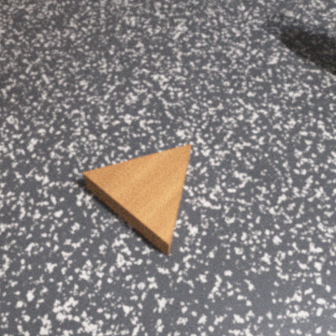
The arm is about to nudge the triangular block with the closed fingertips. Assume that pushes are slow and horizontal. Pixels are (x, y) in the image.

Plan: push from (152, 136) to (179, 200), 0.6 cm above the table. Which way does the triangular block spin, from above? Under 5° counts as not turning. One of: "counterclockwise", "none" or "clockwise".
clockwise
